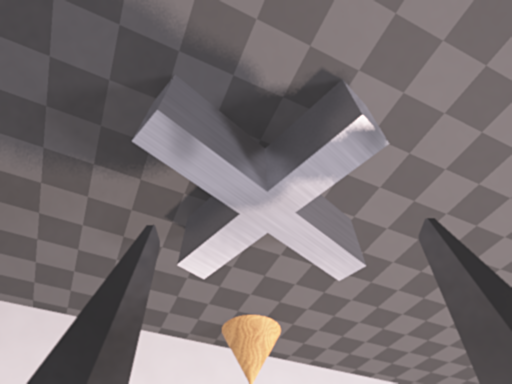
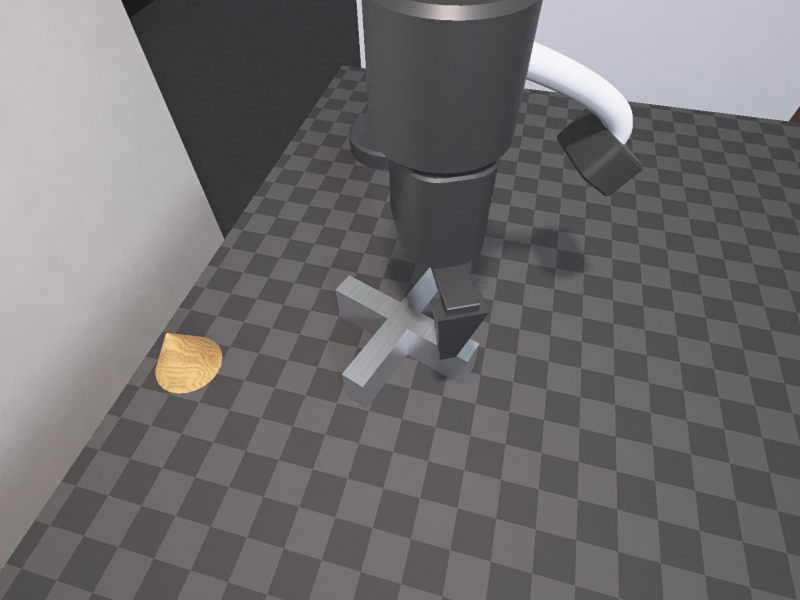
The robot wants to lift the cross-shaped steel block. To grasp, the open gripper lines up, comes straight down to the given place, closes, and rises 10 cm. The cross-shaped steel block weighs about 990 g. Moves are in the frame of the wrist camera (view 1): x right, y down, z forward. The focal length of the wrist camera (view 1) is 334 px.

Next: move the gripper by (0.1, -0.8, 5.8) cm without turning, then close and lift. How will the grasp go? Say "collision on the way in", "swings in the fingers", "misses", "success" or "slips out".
success

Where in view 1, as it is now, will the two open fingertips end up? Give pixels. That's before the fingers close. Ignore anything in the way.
(193, 204) and (369, 199)

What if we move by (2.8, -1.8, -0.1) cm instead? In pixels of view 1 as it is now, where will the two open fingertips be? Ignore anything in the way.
(236, 181) and (503, 174)

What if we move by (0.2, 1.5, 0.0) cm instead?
(164, 276) and (428, 270)
